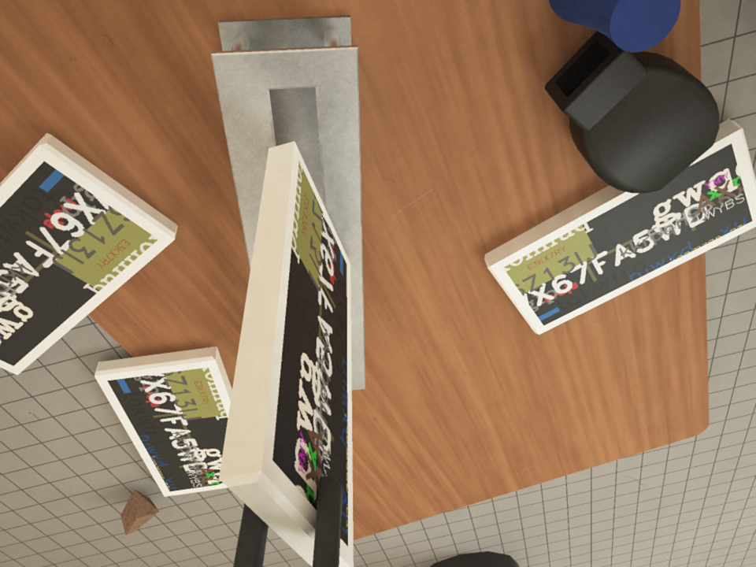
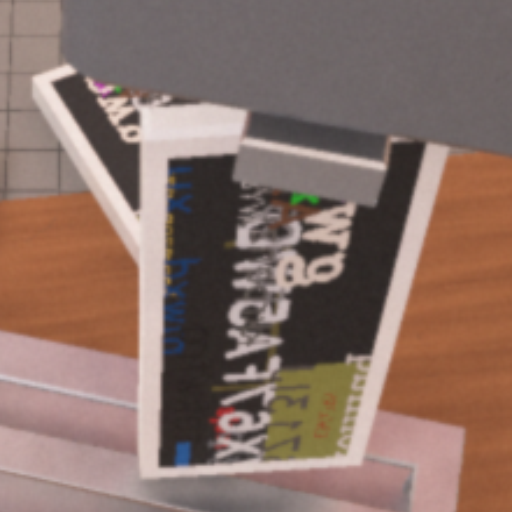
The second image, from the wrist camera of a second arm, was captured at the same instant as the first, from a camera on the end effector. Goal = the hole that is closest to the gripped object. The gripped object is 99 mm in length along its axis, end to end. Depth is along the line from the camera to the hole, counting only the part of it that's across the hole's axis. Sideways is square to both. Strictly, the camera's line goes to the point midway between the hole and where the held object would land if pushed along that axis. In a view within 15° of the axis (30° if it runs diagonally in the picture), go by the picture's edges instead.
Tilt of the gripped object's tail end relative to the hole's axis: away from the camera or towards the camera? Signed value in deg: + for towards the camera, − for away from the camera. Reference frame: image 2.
-4

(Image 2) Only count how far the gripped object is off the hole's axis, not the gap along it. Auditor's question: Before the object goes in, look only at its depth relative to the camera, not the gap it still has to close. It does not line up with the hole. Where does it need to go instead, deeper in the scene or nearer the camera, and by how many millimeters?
Deeper in the scene, 4.0 mm

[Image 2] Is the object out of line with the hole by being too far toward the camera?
Yes

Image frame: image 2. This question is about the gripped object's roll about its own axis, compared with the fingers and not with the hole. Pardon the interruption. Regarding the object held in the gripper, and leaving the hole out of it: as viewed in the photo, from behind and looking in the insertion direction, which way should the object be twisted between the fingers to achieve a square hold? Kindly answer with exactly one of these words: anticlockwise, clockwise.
clockwise

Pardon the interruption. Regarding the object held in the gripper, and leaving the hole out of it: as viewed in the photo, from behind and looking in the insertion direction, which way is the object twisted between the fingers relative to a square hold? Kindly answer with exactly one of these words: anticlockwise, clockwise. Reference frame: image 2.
anticlockwise

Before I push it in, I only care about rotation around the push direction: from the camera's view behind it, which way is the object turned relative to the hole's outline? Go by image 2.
Counterclockwise

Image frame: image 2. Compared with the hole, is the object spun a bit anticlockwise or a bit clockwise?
anticlockwise

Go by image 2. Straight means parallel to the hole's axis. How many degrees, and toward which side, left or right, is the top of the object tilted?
5 degrees, left

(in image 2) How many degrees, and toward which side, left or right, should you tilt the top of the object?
5 degrees, right
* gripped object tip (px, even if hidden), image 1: (313, 208)
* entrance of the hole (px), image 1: (300, 177)
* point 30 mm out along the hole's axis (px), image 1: (303, 239)
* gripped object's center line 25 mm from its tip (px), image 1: (310, 266)
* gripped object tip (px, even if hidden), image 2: (248, 461)
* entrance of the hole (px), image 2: (293, 463)
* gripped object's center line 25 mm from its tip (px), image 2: (257, 393)
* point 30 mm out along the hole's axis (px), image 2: (319, 393)
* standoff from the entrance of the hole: 1.7 mm
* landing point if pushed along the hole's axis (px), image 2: (247, 464)
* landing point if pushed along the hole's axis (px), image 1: (313, 205)
